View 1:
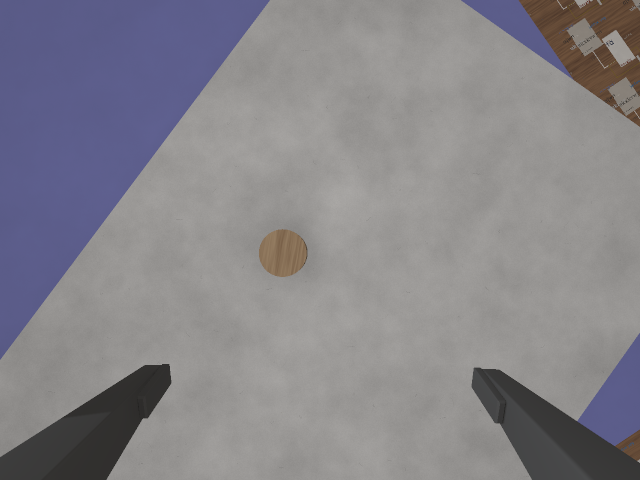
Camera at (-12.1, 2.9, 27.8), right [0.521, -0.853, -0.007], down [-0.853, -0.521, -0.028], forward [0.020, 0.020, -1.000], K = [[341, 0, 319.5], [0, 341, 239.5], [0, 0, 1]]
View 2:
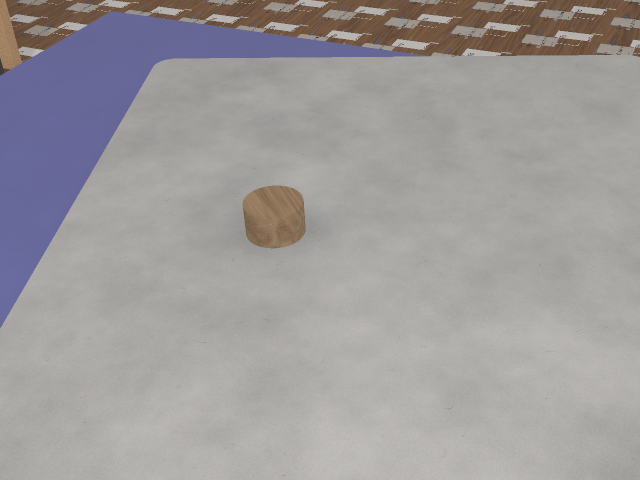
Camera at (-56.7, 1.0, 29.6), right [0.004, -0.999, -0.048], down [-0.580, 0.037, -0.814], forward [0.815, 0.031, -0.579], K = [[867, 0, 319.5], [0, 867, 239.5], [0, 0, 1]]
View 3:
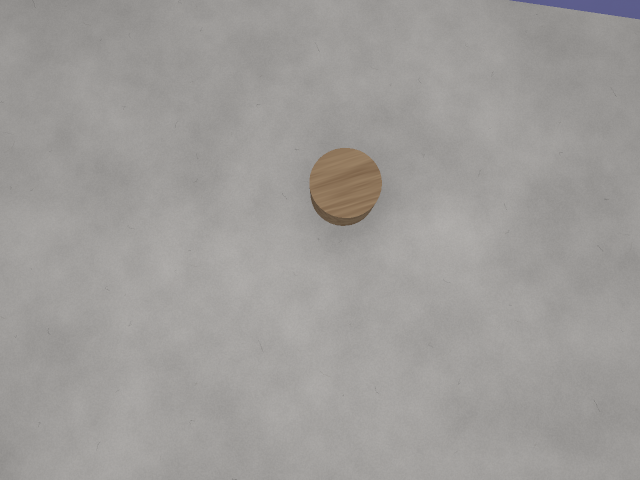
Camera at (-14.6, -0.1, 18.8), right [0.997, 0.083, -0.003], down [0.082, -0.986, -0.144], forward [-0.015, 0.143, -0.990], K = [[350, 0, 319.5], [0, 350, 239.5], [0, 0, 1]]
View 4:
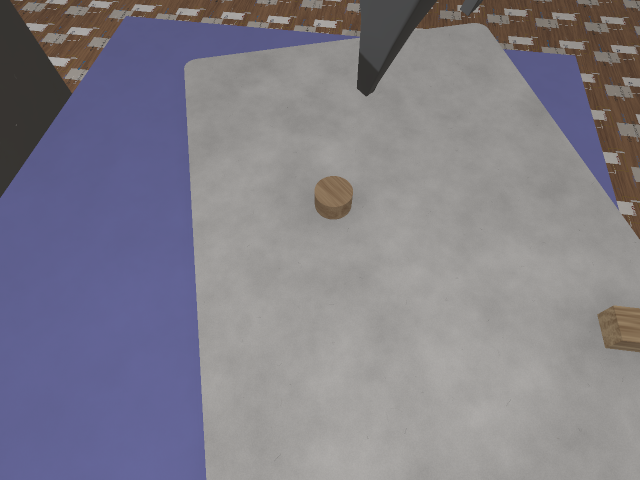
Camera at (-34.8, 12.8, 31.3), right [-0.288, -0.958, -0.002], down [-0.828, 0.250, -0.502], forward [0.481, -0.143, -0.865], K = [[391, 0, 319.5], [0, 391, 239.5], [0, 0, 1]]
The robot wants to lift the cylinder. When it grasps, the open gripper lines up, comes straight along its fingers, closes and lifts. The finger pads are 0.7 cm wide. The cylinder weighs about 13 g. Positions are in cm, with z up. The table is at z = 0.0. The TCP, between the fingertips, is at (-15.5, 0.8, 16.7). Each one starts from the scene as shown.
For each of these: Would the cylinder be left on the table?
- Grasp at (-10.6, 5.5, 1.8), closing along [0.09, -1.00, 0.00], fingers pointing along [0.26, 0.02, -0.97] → Yes.
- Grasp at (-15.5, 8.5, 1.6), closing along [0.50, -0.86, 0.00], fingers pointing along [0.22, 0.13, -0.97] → Yes.
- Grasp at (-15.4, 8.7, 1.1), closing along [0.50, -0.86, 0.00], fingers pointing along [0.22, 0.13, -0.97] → Yes.
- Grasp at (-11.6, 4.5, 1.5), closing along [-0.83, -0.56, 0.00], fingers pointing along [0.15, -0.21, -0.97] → Yes.
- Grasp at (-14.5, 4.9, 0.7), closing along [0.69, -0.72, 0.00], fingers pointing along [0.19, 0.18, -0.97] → No.
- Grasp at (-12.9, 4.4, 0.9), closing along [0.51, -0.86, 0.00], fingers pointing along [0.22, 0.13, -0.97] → No.
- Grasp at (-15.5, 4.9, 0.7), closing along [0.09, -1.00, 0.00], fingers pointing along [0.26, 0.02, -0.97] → Yes.
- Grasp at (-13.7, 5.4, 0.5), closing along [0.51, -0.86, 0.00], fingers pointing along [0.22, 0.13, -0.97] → No.
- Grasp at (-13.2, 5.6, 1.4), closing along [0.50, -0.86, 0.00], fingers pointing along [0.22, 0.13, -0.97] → No.
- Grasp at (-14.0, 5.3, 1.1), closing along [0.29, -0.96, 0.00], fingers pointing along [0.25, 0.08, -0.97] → No.
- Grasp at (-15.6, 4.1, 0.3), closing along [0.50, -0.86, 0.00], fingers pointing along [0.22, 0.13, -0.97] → Yes.
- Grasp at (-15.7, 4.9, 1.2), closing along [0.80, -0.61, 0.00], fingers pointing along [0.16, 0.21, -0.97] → Yes.
